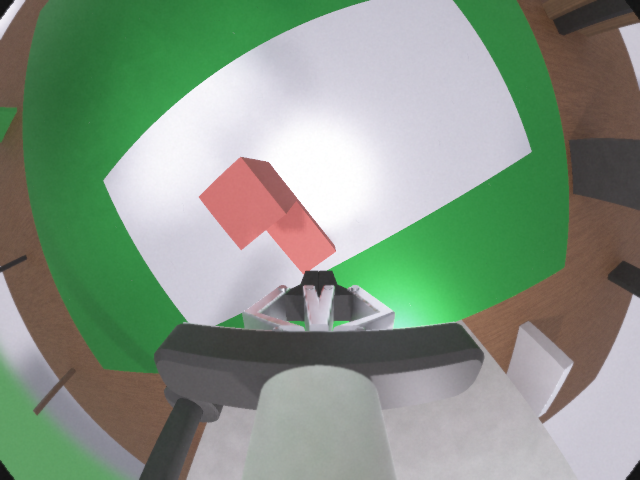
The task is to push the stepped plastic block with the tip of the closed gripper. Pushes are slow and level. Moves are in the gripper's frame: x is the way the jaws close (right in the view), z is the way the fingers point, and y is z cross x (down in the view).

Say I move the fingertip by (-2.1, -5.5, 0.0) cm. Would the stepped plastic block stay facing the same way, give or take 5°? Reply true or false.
false
